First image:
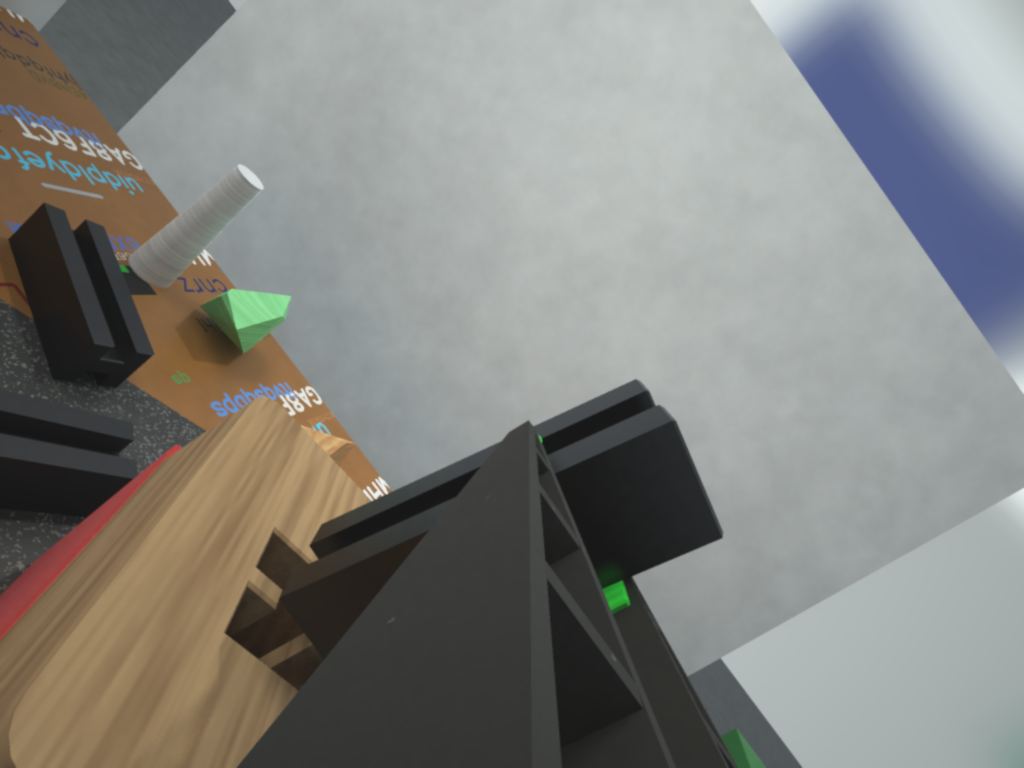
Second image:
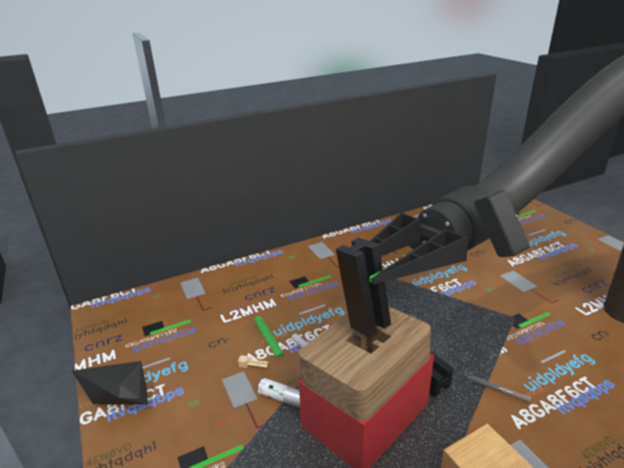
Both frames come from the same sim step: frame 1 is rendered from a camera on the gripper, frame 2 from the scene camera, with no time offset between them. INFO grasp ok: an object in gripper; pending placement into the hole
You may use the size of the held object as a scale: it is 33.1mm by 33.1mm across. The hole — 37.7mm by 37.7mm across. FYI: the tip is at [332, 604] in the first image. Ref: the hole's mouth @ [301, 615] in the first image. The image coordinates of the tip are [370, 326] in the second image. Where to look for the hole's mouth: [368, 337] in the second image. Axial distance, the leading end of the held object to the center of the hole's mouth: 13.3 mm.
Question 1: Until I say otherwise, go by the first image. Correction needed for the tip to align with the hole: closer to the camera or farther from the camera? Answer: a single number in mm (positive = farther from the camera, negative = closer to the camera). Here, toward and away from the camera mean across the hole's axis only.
4
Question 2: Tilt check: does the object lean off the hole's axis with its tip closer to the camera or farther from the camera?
closer
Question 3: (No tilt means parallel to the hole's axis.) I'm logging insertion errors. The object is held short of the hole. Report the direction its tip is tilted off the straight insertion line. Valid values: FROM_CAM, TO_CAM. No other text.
TO_CAM
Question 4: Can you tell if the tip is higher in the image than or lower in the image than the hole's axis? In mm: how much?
lower, 2 mm
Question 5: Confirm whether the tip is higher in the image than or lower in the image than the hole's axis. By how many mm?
lower, 2 mm
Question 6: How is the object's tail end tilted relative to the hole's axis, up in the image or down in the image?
down
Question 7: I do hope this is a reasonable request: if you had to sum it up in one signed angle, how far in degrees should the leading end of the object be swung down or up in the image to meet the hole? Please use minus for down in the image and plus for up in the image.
-6°
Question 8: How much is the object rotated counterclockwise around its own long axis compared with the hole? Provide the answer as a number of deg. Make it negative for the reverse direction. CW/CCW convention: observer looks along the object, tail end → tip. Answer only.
-8
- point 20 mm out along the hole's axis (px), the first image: [356, 583]
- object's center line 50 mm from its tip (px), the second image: [364, 288]
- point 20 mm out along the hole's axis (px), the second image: [367, 323]
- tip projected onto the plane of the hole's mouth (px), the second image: [371, 335]
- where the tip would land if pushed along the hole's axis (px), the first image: [295, 626]
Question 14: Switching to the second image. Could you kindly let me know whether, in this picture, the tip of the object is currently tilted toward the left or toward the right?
The tip is tilted toward the right.
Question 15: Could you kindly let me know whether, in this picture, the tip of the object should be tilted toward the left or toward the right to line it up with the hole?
The tip should be tilted toward the left.
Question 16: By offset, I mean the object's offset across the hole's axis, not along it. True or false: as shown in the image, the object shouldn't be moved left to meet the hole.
False
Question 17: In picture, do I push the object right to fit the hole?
No
